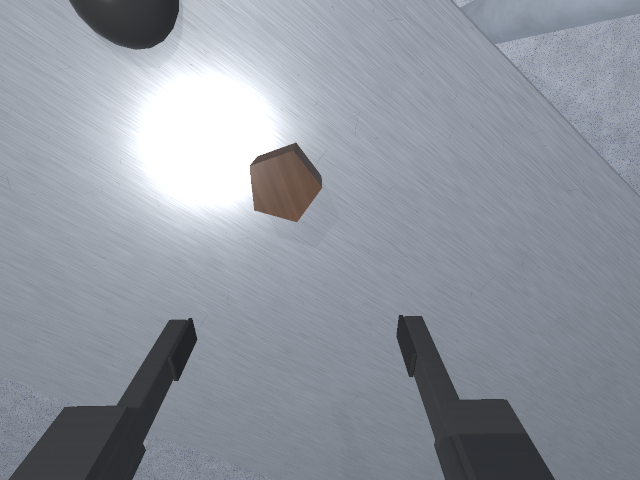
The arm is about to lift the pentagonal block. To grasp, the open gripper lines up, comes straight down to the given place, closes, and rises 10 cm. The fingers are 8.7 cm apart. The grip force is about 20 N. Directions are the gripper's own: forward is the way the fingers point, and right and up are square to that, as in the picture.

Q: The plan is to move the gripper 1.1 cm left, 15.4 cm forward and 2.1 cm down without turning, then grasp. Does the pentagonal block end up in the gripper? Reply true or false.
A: false
